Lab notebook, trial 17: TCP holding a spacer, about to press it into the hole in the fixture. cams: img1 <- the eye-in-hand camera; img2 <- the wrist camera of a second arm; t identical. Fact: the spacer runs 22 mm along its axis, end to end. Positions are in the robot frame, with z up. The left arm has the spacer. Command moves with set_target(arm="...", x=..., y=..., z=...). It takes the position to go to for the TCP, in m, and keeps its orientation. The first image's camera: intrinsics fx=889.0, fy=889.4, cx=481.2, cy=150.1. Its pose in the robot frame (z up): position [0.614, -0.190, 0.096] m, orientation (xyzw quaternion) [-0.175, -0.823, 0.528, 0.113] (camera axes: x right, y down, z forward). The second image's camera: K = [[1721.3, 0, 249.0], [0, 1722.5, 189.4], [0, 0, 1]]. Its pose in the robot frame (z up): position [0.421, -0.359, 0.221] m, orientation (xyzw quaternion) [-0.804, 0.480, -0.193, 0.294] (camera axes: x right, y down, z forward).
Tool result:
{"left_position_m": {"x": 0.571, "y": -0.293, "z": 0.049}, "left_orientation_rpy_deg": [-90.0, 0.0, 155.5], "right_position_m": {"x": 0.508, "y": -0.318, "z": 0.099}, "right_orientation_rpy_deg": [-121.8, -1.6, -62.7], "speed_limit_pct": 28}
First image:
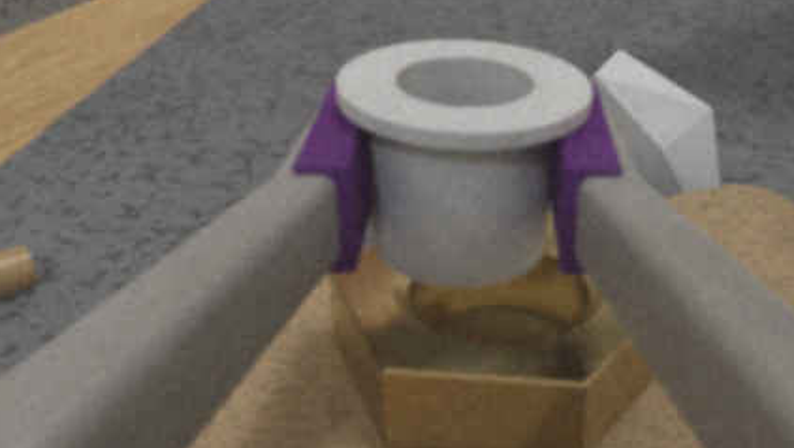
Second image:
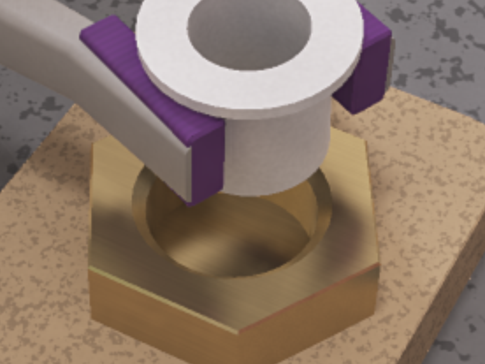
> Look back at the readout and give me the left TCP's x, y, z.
{"x": 0.571, "y": -0.293, "z": 0.049}
